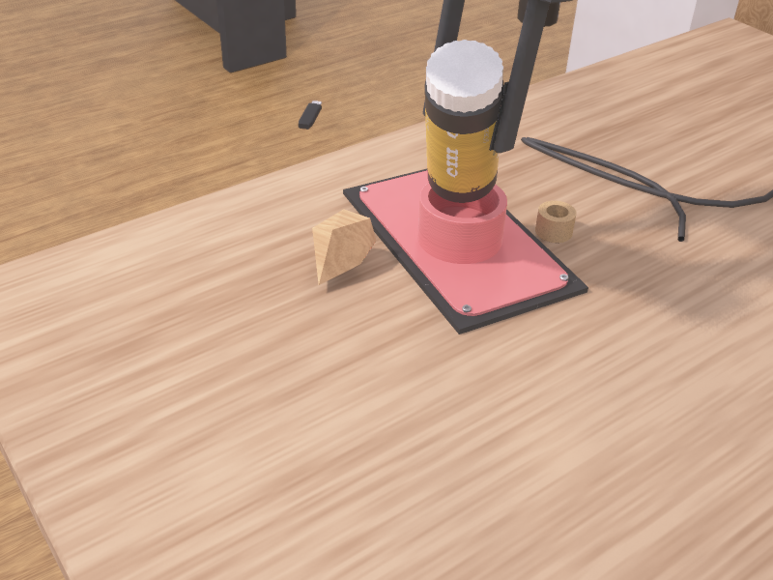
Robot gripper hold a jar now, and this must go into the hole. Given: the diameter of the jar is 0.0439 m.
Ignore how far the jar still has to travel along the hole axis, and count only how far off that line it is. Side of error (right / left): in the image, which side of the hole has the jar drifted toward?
Left
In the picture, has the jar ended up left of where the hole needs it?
Yes
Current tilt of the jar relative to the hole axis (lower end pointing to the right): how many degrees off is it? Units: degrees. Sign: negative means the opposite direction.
2
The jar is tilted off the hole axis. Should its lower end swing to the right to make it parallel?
No
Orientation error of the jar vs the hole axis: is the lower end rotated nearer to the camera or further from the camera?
Further
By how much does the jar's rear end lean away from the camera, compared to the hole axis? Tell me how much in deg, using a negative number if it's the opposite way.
-21
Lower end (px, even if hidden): (462, 176)
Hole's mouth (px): (463, 197)
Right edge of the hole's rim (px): (499, 200)
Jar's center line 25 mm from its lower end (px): (462, 151)
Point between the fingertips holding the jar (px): (466, 132)
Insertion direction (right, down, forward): [-0.03, 0.77, 0.63]
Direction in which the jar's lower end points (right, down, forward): [0.06, 0.50, 0.86]
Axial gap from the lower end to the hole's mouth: 15 mm
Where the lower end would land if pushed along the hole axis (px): (460, 196)
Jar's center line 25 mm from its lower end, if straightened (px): (465, 141)
